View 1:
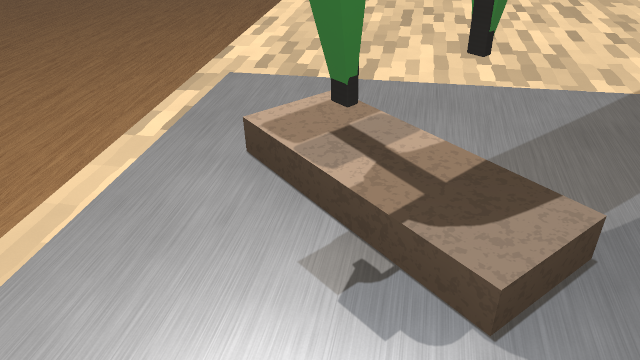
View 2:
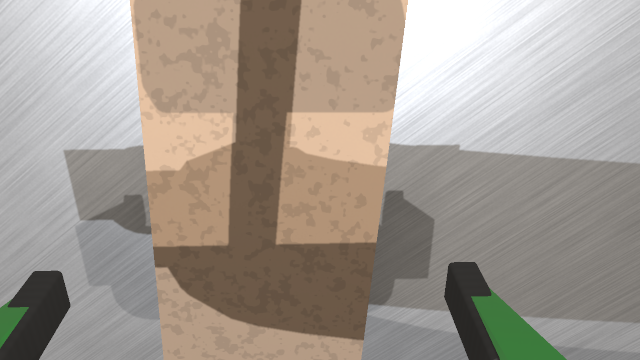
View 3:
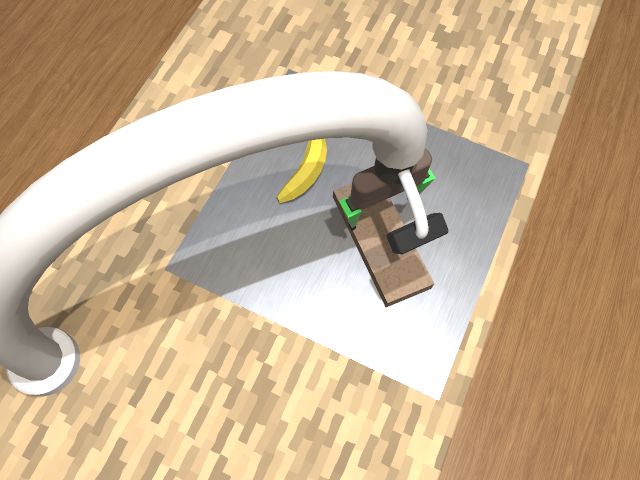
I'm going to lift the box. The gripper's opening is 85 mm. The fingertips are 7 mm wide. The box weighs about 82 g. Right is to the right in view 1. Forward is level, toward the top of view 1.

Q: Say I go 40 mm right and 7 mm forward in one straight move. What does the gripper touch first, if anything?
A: Nothing
